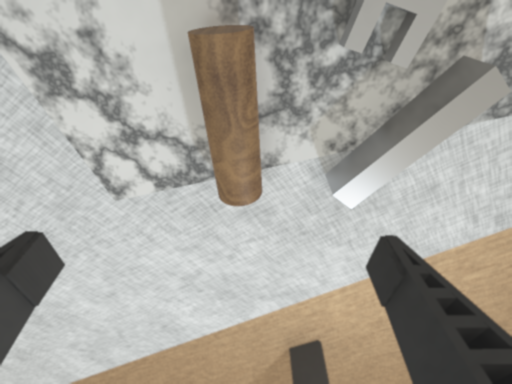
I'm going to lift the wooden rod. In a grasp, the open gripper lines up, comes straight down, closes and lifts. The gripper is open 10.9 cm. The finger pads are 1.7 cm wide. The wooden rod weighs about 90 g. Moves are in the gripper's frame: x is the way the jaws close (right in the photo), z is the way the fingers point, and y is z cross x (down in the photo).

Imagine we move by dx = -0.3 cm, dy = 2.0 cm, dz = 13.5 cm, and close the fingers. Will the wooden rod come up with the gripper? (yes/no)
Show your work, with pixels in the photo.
Open fingertips: (162, 130) and (299, 133)
Their height above the table: 0.8 cm
Way in: clear.
The fingers overlap it by 3.1 cm from their tips.
Width at the pads: 3.9 cm
Once gripped, the pads press on it head-on.
Weight: about 90 g
Center of mass: (232, 126), 1.0 cm horizontally from the middle of where it's gripped
The pads can hold that.
Answer: yes

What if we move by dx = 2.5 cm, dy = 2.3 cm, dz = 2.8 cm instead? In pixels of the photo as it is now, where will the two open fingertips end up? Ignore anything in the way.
(164, 233) and (385, 236)

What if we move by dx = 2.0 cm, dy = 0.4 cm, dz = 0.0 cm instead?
(119, 256) and (422, 258)

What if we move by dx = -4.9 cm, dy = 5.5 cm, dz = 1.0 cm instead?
(15, 303) and (235, 303)

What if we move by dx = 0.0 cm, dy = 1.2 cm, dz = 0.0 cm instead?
(69, 269) and (362, 271)

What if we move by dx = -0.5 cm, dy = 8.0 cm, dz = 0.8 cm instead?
(119, 330) and (315, 330)

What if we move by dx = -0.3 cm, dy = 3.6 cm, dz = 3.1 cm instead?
(117, 246) and (324, 248)

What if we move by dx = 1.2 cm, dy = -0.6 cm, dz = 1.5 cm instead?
(104, 207) and (393, 211)
